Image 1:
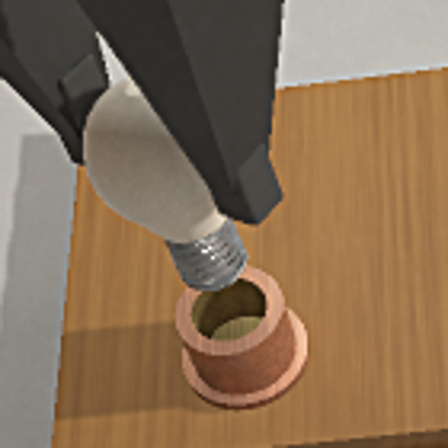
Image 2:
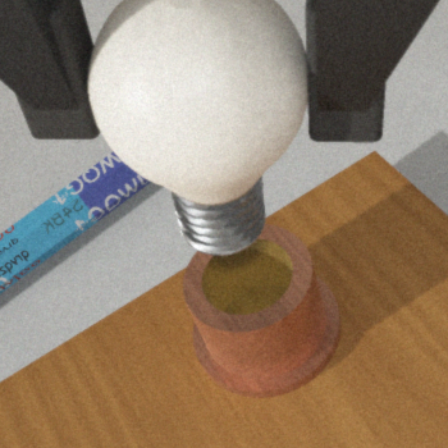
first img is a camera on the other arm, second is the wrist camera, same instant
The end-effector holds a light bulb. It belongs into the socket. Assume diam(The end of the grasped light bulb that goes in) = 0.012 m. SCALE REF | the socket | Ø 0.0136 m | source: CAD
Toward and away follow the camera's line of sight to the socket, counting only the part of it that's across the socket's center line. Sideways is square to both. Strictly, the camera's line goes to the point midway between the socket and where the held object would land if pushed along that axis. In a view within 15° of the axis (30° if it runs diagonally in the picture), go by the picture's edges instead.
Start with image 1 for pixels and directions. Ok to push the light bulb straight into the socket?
No. Tilt the light bulb's tail end 2 deg to the right and 9 deg nearer to the camera, pivoting on its leading end. Then push it straight in.

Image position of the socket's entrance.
x=229, y=309

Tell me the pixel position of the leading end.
x=214, y=267

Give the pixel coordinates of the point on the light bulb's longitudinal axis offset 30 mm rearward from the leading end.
x=155, y=132

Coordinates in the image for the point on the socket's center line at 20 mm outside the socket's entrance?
x=202, y=239

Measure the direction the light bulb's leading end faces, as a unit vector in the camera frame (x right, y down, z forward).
[0.21, 0.64, 0.74]

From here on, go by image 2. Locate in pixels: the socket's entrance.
x=246, y=275

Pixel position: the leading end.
x=222, y=221

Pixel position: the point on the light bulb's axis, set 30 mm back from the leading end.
x=196, y=60

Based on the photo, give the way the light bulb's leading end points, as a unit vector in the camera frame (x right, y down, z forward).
[0.08, 0.61, 0.79]

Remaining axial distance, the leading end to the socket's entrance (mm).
12.5 mm

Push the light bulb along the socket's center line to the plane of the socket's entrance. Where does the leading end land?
x=243, y=275

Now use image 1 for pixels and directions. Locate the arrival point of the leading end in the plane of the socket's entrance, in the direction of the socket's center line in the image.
x=231, y=310

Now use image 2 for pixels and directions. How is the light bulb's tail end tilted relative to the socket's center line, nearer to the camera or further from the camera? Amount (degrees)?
nearer, 7 deg
